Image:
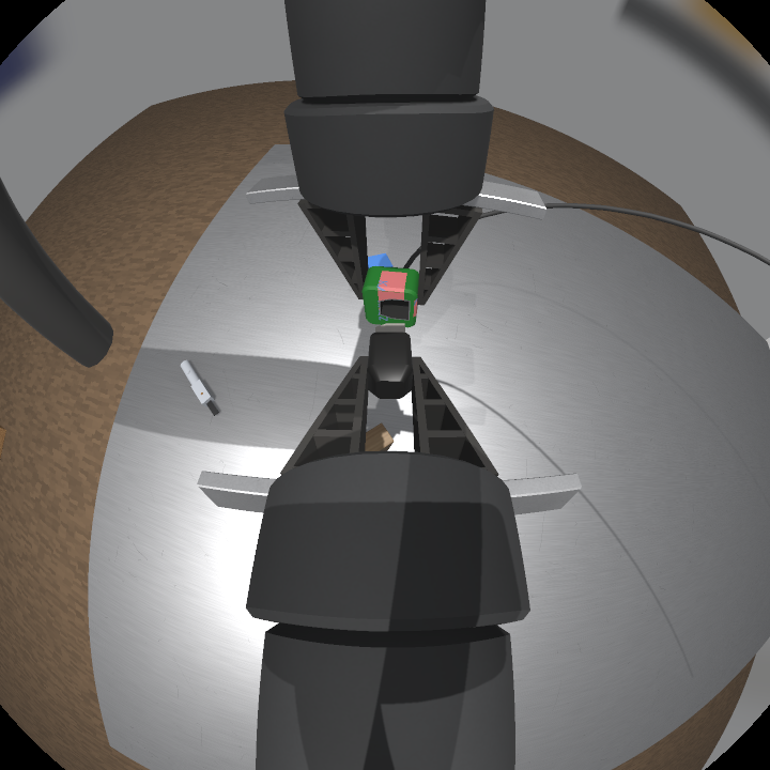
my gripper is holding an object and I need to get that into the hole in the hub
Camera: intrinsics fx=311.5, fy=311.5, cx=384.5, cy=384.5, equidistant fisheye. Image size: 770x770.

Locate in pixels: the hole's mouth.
(394, 309)
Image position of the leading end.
(390, 334)
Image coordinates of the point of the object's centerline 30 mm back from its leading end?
(390, 376)
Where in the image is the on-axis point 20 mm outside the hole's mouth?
(388, 341)
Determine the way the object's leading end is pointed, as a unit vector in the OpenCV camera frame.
[0.01, -0.69, 0.72]
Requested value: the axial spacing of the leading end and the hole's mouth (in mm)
15.0 mm
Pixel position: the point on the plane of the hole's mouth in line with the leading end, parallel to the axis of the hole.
(394, 311)
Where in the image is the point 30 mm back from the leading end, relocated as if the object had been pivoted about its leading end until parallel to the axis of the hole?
(380, 390)
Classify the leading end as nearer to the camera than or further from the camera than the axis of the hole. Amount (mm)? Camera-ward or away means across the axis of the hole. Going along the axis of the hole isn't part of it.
Further, 1.9 mm
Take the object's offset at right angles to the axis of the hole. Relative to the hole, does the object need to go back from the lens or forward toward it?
Forward toward the lens, 1.9 mm.
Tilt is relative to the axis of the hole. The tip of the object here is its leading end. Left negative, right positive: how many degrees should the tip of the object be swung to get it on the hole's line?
5.7°
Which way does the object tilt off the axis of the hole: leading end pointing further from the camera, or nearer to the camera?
Further
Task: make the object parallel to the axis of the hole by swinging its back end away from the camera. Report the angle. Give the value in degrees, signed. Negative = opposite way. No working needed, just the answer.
20.2
